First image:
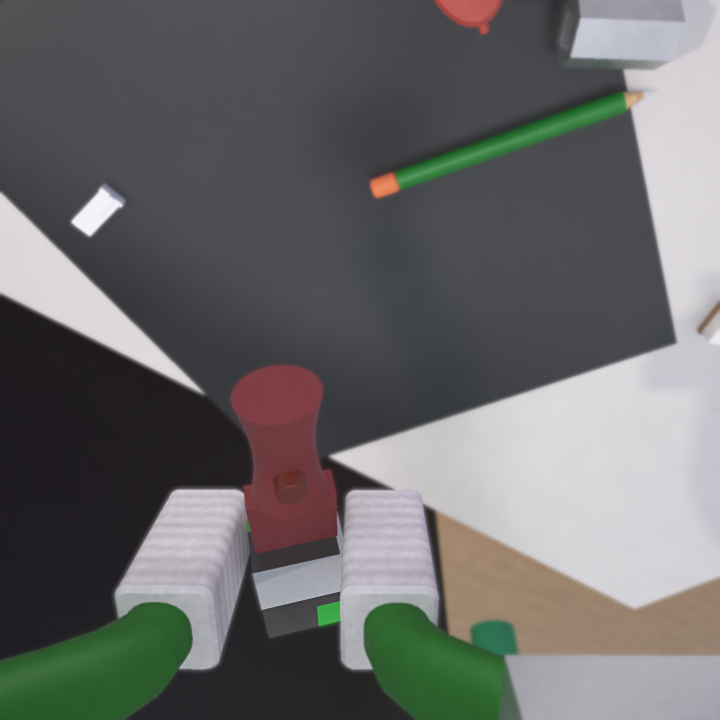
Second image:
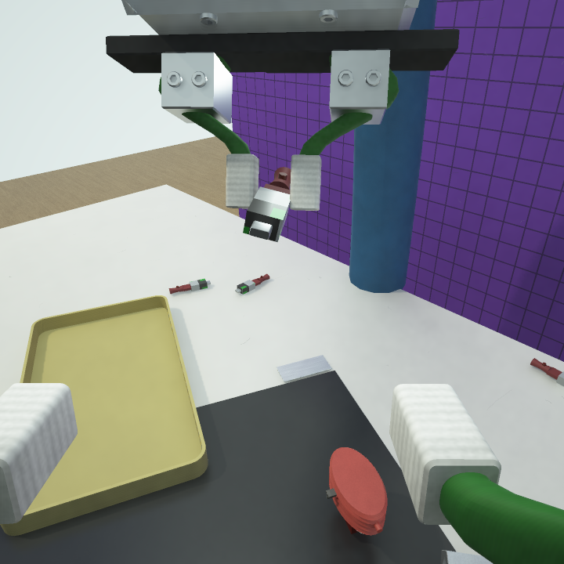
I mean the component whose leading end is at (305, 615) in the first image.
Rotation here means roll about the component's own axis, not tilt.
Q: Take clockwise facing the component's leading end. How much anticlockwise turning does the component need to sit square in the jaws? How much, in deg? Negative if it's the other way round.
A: 14
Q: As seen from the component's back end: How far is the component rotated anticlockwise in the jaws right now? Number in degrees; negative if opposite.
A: 14
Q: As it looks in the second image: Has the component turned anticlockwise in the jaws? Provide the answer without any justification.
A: No
